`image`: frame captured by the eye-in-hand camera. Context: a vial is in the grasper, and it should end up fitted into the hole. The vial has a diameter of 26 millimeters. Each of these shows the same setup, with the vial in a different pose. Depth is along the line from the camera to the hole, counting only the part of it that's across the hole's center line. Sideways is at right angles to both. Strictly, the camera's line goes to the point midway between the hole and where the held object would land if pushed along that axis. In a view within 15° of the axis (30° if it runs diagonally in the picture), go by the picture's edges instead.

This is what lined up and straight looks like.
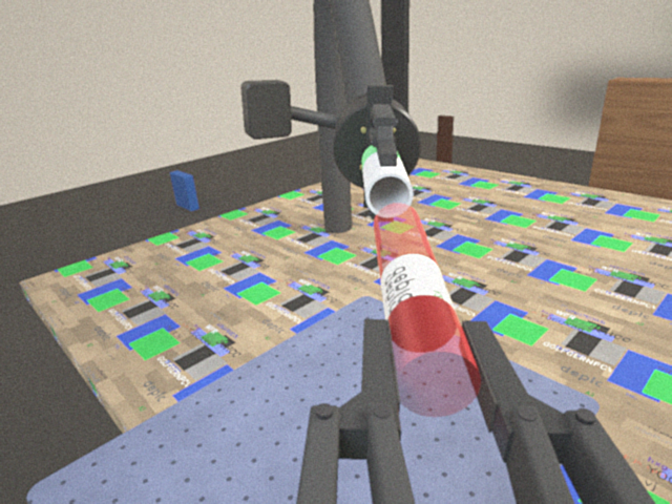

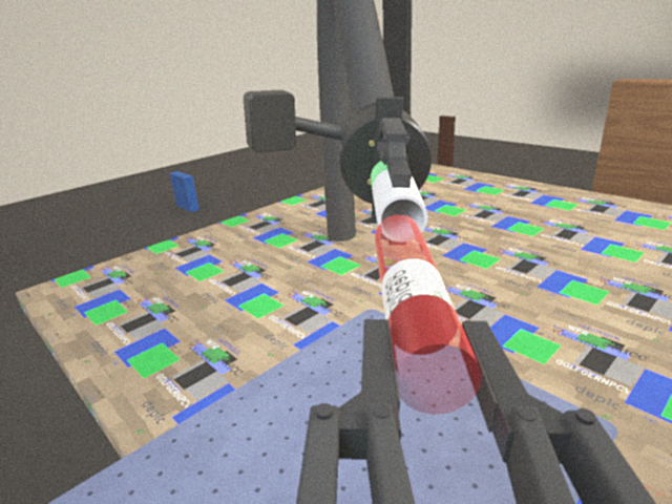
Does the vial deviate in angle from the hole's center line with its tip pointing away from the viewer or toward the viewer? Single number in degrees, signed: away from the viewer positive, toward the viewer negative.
4
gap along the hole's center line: 25 mm

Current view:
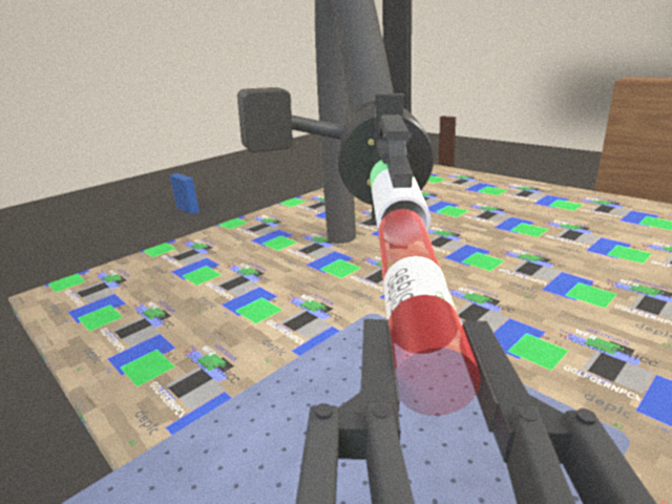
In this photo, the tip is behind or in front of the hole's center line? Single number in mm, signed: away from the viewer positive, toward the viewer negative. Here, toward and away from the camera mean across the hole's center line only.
1
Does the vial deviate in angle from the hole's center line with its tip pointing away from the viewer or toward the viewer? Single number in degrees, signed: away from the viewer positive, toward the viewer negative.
3
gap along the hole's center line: 9 mm

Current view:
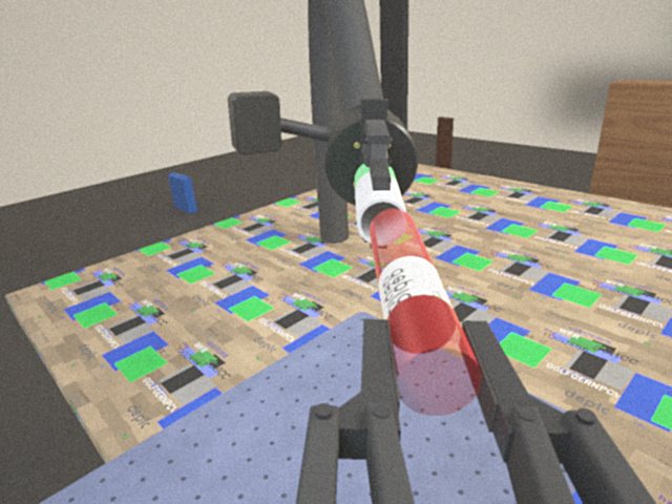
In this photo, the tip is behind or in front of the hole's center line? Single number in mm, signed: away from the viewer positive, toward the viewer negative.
-2
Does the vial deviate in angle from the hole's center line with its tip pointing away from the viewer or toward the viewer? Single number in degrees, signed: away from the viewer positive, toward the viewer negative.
2
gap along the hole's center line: 20 mm

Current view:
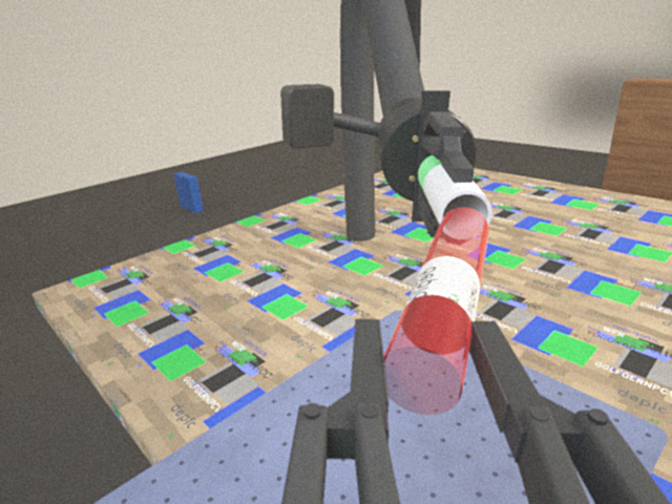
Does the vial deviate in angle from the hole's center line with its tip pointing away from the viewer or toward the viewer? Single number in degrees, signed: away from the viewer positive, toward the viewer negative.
11
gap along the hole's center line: 20 mm

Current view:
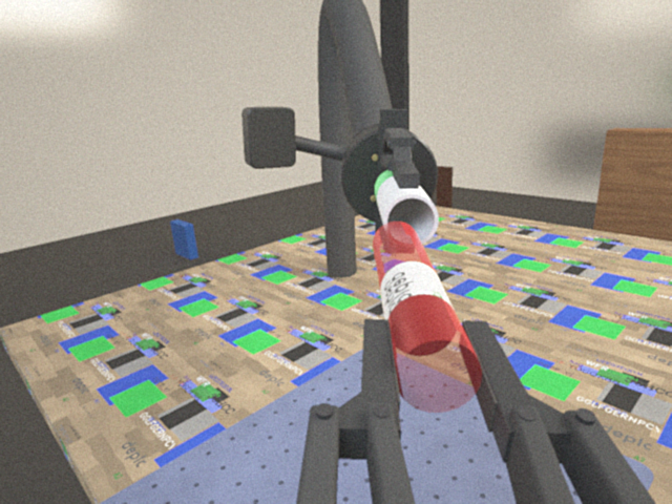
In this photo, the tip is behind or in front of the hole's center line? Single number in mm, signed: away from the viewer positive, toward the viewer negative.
8
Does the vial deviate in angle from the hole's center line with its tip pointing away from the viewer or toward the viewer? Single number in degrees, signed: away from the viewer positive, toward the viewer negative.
0
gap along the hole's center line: 1 mm

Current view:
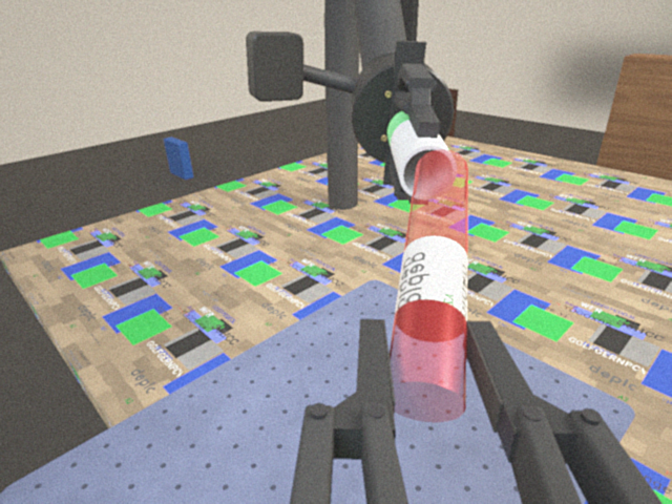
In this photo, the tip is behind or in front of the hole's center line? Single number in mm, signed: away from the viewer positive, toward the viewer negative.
-3
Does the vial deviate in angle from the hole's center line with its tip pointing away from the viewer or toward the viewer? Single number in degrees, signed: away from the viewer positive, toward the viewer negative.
-9
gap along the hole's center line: 12 mm

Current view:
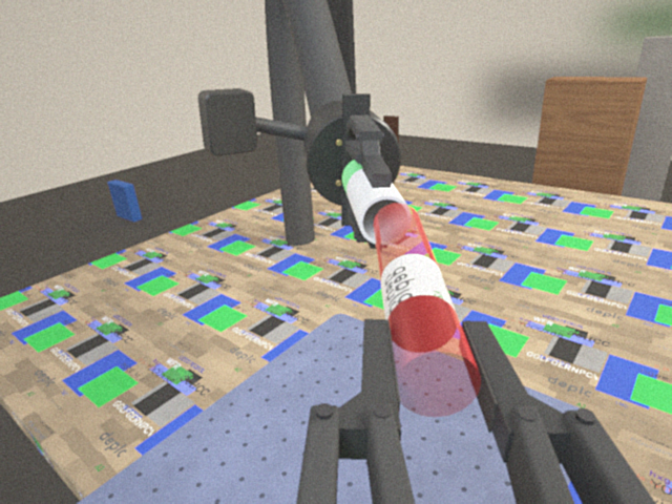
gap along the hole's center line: 11 mm
